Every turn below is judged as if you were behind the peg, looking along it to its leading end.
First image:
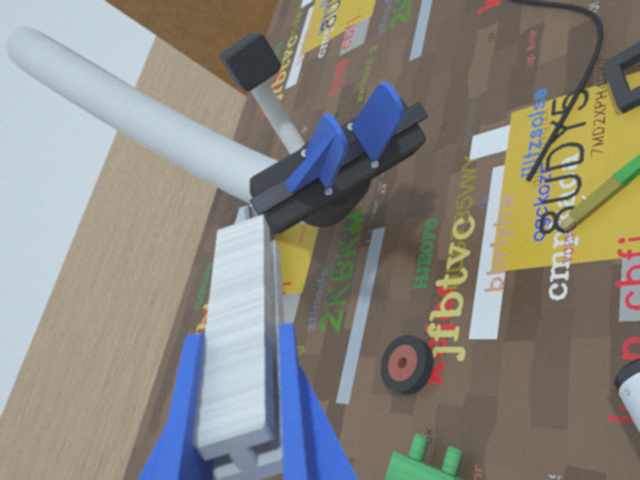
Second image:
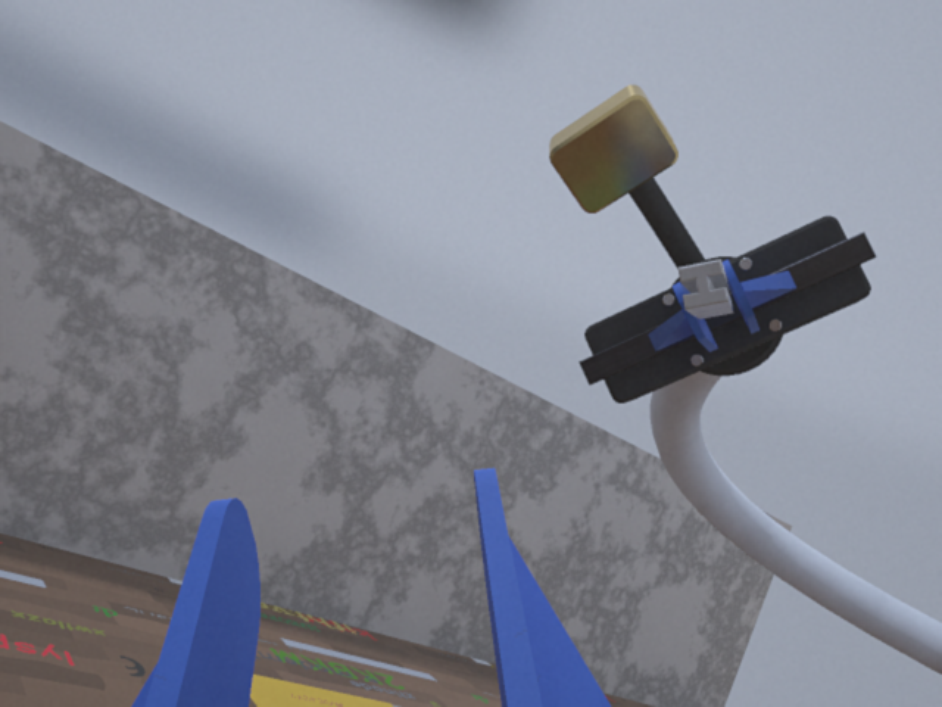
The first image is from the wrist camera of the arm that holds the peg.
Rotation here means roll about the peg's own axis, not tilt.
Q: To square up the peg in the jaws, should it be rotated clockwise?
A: yes
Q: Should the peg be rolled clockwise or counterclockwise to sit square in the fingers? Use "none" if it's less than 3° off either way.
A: clockwise
